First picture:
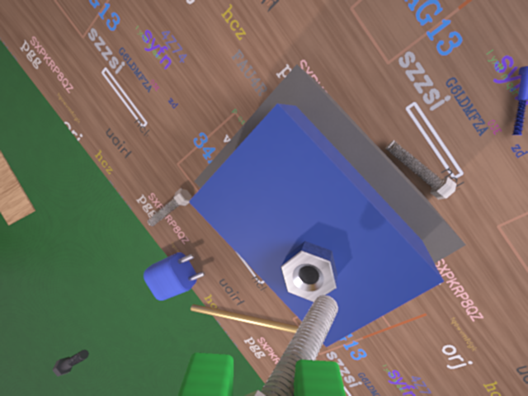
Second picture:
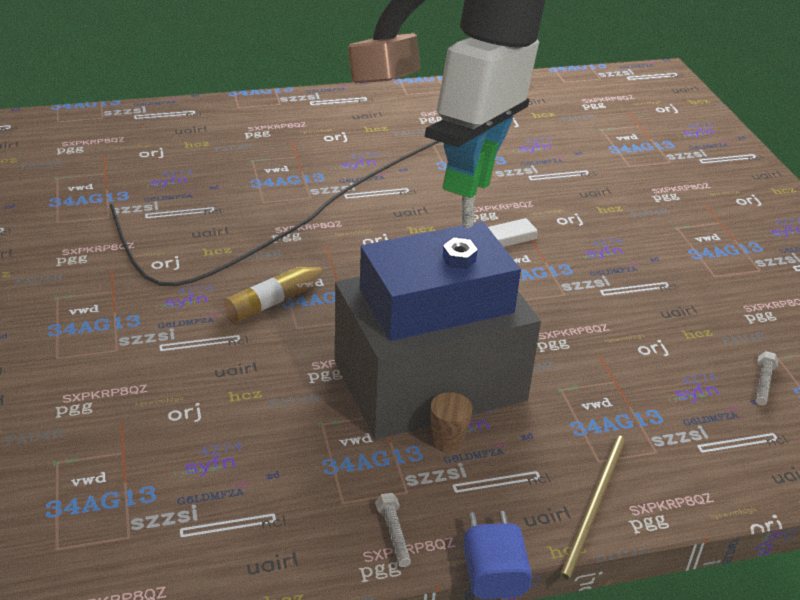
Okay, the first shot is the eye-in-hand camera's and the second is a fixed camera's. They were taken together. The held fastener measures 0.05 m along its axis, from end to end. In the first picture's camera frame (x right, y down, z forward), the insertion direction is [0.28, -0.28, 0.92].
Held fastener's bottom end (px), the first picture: (326, 304)
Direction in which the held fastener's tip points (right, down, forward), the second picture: [0.04, 0.65, 0.76]
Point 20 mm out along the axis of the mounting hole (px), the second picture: (462, 221)
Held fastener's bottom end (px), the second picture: (467, 223)
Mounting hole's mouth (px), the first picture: (307, 277)

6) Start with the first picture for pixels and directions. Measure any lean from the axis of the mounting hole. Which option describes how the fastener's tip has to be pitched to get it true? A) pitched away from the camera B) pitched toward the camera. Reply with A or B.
A

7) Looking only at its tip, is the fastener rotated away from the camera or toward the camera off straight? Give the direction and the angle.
Toward the camera, 2°
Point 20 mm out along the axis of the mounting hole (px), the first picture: (298, 310)
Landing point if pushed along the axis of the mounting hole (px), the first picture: (329, 282)

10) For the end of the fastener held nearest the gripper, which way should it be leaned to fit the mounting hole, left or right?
right

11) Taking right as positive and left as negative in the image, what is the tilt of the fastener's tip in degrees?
12°
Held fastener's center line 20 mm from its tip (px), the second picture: (468, 201)
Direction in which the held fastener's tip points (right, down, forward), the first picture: [0.48, -0.26, 0.84]
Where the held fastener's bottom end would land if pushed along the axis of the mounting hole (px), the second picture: (465, 241)
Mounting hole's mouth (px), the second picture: (460, 247)
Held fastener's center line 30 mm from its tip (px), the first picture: (290, 373)

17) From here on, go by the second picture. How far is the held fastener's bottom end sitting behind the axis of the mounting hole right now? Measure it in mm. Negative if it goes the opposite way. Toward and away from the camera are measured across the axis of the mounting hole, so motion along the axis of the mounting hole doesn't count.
7.7

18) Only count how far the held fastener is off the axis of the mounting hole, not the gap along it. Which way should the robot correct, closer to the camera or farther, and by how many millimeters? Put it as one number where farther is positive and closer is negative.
-7.7 mm
